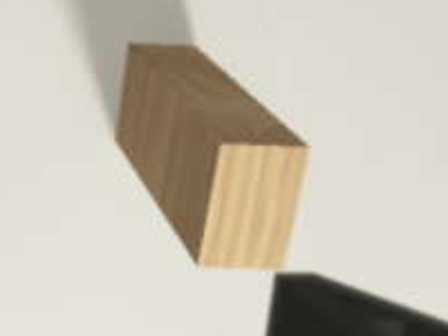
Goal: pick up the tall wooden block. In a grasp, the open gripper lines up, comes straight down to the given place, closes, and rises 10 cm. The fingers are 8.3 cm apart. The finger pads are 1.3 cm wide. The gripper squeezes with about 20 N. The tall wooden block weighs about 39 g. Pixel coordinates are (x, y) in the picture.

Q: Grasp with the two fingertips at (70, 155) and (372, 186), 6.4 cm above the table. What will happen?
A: It's held firmly, and lifts cleanly.
